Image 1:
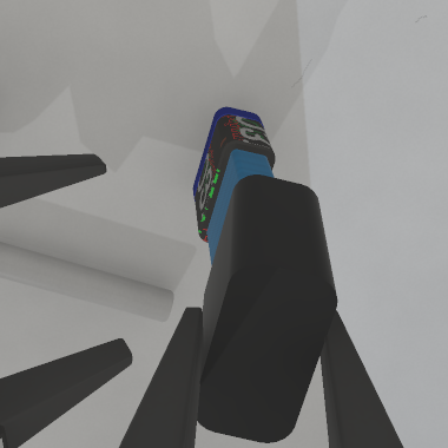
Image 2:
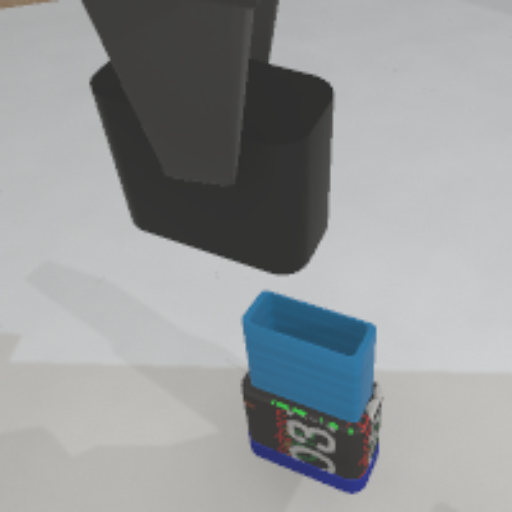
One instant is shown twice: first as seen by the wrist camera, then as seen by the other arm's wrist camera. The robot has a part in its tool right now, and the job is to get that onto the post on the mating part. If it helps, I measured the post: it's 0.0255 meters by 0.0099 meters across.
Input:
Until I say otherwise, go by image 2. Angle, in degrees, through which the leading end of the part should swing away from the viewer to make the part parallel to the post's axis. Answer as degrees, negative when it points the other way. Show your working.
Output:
If it were straight, the part would be seen about 53° from end-on
It's seen about 44° from end-on
Its back end leans 53 - 44 = 9° toward the viewer, so its leading end points away from the viewer
Answer: -9
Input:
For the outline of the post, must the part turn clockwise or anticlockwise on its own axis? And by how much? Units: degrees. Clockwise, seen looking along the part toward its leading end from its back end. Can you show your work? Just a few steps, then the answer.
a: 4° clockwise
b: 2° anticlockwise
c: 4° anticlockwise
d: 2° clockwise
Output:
Across its leading end, its midline runs from (147, 192) to (318, 247)
Matched to the post, that would run from (149, 190) to (316, 250)
So it's rolled about 2° anticlockwise
Answer: d
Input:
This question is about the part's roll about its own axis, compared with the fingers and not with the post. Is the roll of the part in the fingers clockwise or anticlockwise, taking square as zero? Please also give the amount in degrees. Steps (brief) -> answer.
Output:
Across its leading end, its midline runs from (147, 192) to (318, 247)
Square in the fingers, that would run from (136, 209) to (324, 229)
So it's rolled about 15° clockwise
Answer: Clockwise, 15°
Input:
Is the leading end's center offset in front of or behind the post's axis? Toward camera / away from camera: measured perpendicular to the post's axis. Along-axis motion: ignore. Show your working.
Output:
Image 2: leading end at (229, 219), post at (308, 323)
Image 1: leading end at (260, 251), post at (247, 238)
Let g be the gap along the axis, d the offset away from image 2's camera, and s the offset to the right in image 2
s ≈ -12.2 mm
In image 2 it looks 18.0 mm out along the axis: 0.67 g + 0.74 d + 0.06 s = 18.0
In image 1 it looks 1.8 mm across the axis (right is positive): 1.0 d + 0.05 s = 1.8
Solving: g = 25.3 mm, d = 2.4 mm
Answer: Behind
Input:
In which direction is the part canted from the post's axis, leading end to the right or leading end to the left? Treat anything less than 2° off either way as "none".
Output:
none
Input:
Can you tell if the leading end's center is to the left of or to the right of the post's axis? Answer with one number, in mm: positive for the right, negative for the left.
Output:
-12.2
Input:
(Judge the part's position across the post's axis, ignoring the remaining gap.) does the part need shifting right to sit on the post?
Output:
yes
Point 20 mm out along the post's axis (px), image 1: (260, 292)
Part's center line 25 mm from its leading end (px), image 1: (262, 353)
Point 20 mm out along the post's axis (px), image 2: (305, 245)
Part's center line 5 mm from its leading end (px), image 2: (227, 197)
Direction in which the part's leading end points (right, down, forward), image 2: [-0.04, 0.65, 0.76]
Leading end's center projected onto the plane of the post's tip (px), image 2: (244, 321)
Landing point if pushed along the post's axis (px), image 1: (243, 189)
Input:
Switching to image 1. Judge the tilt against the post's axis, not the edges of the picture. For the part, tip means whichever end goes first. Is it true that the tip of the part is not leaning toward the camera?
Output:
No
